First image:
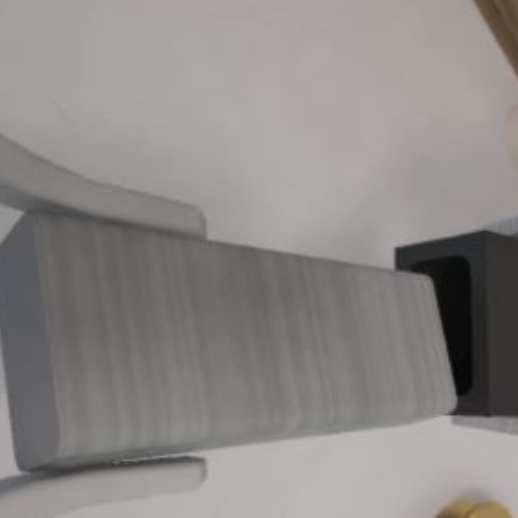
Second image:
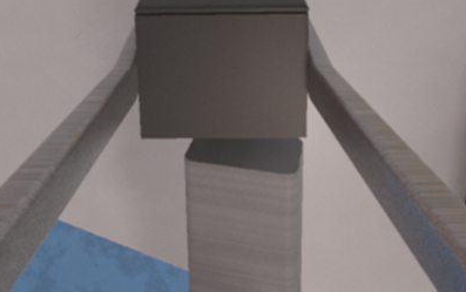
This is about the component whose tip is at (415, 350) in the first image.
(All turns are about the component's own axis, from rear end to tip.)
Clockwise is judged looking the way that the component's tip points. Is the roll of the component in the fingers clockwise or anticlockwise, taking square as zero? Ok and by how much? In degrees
14° anticlockwise
